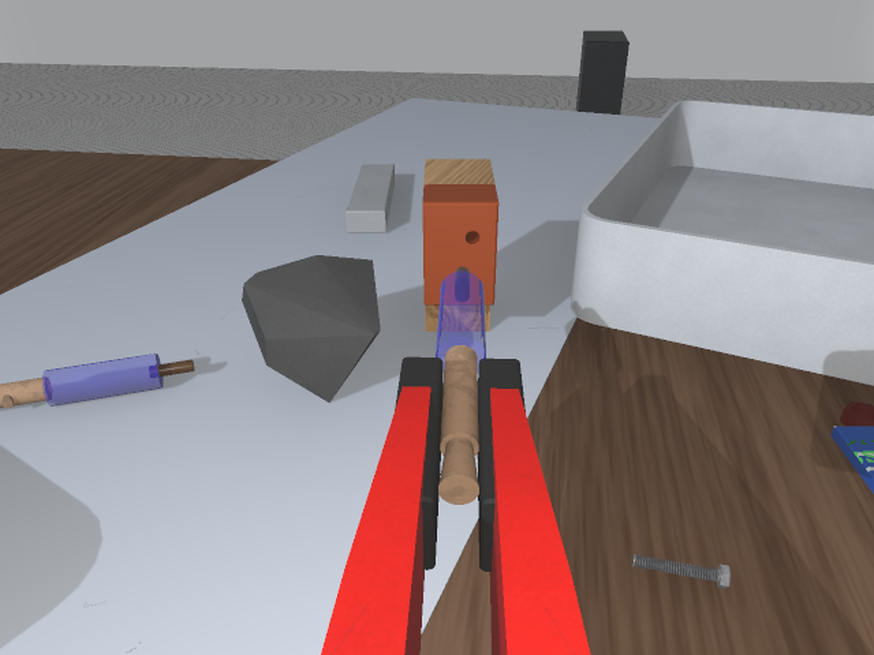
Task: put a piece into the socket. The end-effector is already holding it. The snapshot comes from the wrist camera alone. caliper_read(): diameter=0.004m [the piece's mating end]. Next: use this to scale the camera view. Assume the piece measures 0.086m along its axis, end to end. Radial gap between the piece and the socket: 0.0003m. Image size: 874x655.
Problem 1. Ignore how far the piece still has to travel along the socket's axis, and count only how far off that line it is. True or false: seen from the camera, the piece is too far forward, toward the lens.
True

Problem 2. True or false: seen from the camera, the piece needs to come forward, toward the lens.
False

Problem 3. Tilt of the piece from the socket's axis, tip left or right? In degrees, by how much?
Right, 2 degrees

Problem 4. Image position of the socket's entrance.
(472, 237)

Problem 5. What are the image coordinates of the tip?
(462, 272)

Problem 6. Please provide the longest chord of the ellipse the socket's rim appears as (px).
14 px

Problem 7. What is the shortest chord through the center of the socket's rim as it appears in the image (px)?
13 px

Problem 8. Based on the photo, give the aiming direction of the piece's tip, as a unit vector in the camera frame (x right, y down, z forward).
[0.04, -0.52, 0.85]

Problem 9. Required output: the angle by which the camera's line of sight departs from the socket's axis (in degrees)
23 degrees

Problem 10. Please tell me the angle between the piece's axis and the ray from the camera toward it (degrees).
26 degrees

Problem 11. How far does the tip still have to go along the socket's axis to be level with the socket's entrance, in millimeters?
28.4 mm

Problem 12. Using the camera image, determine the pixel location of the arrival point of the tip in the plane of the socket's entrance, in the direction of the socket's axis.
(460, 234)

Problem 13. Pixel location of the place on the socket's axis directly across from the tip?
(476, 276)
